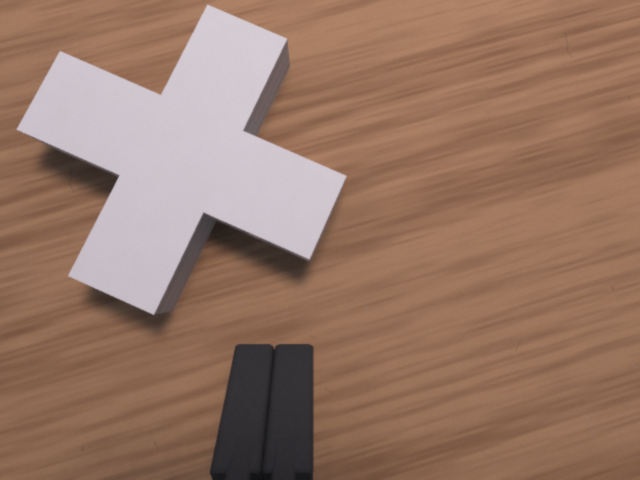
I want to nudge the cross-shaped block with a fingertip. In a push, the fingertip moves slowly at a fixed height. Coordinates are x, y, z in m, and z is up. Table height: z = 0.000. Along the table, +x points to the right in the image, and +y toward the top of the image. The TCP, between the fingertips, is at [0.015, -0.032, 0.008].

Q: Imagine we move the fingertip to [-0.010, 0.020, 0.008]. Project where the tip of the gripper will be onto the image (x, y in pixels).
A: [194, 175]

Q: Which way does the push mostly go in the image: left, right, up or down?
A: up

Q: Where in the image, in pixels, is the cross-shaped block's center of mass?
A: [189, 160]

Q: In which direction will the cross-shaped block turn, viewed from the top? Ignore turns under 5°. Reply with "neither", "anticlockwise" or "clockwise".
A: neither

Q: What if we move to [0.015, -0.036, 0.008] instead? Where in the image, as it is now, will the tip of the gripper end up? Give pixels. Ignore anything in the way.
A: [275, 373]
